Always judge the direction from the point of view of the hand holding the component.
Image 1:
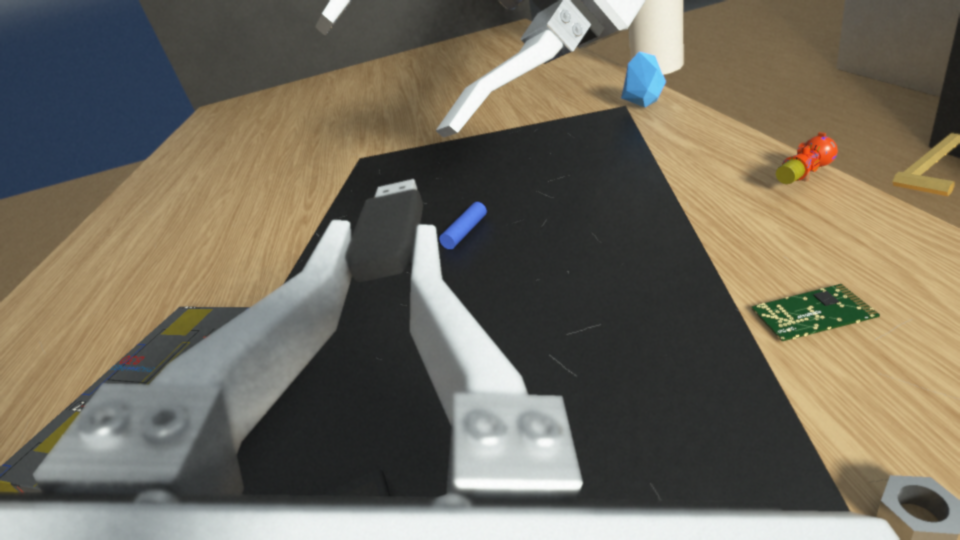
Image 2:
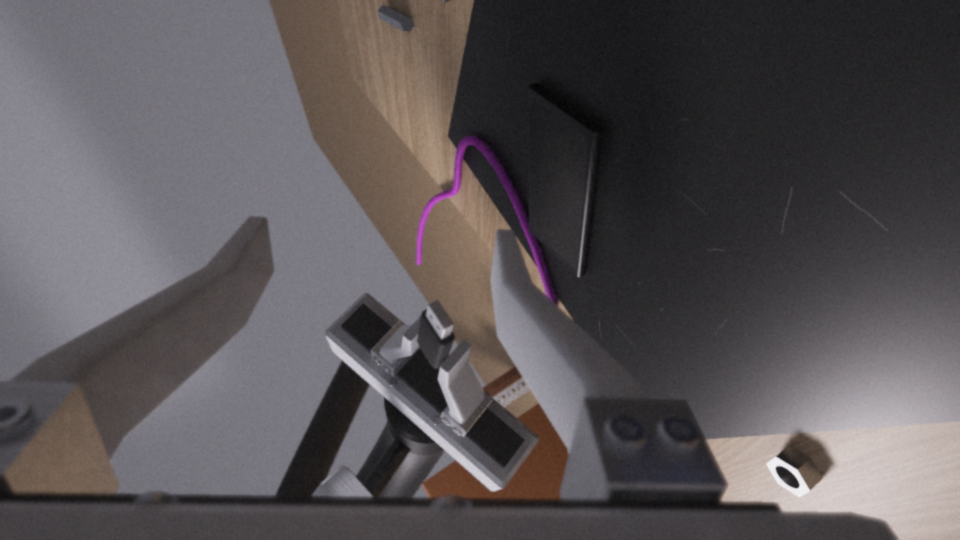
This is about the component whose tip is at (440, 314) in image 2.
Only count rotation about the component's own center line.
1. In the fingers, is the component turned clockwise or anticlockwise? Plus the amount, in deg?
anticlockwise, 17 deg

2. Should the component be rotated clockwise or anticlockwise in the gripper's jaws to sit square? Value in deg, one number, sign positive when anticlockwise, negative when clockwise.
-17
